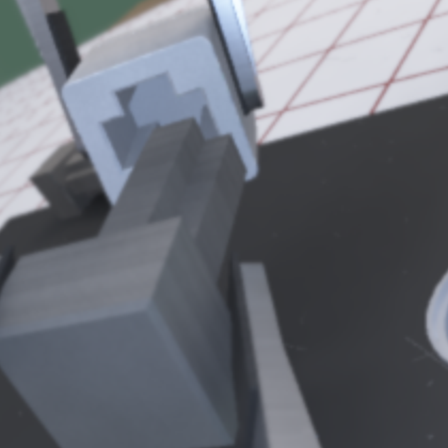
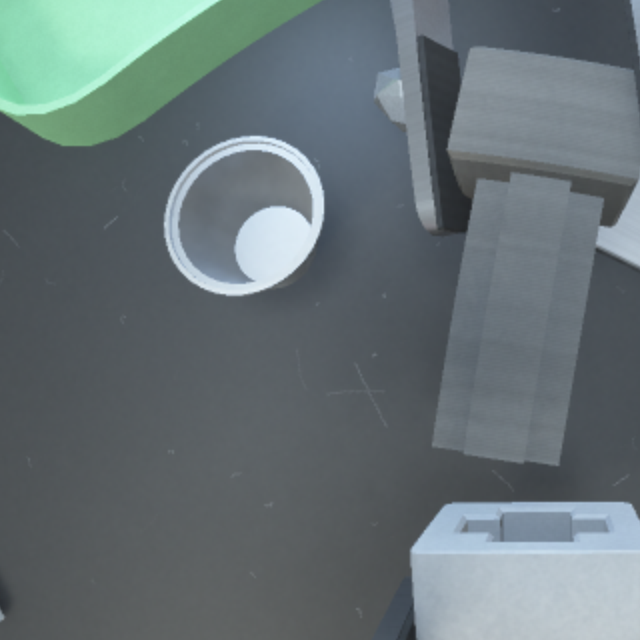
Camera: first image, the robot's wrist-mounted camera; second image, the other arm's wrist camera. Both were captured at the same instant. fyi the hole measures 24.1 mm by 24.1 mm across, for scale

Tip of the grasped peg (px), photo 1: (193, 164)
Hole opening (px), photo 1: (160, 132)
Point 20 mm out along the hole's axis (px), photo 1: (150, 168)
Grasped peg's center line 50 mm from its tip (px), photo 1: (132, 321)
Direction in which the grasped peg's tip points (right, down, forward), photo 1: [0.22, -0.60, 0.77]
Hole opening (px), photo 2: (534, 522)
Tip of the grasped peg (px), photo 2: (496, 453)
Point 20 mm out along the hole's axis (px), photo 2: (533, 401)
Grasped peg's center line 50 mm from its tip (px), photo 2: (544, 172)
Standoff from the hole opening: 10.8 mm
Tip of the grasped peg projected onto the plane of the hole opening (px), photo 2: (497, 515)
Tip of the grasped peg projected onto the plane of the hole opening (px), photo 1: (196, 145)
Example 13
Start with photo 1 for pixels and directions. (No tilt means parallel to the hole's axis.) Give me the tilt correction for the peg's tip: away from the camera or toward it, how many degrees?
Away from the camera, 8°
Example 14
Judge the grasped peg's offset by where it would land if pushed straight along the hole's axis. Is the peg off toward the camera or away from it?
away
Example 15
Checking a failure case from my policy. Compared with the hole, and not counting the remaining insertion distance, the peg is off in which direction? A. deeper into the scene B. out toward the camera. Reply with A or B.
A
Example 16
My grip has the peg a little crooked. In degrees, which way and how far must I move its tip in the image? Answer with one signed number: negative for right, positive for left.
6°
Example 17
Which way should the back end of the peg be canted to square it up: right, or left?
It should be canted right.
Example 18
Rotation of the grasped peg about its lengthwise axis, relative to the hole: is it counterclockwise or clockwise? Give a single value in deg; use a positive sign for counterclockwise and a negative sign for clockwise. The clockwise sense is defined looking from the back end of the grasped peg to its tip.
2
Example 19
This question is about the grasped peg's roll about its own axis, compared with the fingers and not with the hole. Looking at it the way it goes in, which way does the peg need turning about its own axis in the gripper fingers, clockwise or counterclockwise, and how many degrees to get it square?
26° clockwise
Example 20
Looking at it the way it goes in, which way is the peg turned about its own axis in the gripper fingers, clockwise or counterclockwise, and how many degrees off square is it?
26° counterclockwise
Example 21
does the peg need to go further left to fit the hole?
yes
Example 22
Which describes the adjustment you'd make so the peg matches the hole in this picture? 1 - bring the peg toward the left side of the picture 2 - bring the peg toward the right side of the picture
1
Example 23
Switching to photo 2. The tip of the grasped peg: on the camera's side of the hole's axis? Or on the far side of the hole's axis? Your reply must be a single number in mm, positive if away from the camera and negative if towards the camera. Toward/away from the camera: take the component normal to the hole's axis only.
6.0
